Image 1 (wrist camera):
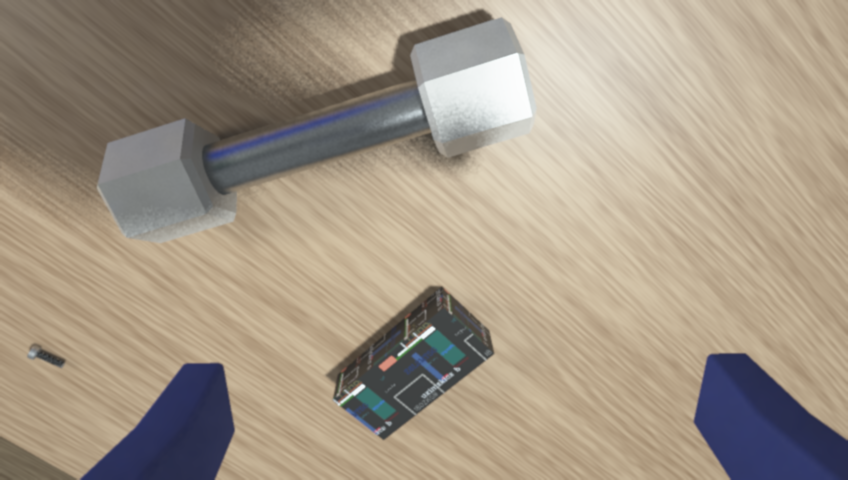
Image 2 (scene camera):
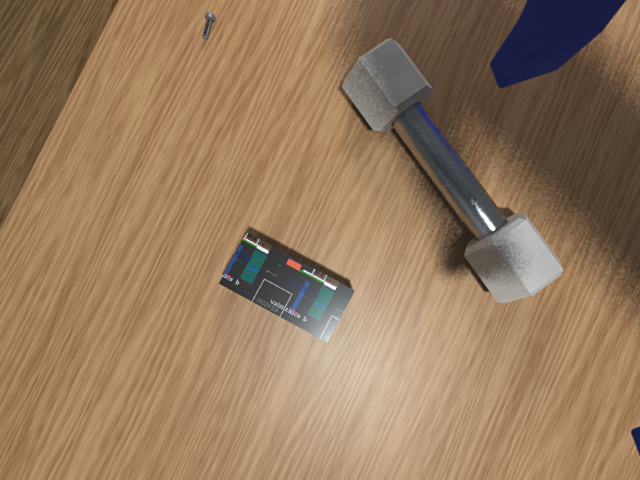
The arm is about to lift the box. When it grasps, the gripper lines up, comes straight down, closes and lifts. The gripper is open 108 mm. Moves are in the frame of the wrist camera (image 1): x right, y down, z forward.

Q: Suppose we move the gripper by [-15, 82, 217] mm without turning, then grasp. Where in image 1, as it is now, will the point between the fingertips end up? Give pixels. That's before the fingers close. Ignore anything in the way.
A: [414, 436]

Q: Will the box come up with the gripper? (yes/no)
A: no

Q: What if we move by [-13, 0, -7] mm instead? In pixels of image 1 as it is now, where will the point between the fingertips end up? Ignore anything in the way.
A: [406, 403]

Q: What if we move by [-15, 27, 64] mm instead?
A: [408, 424]

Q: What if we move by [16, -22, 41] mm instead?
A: [508, 283]

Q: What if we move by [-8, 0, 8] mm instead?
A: [429, 386]
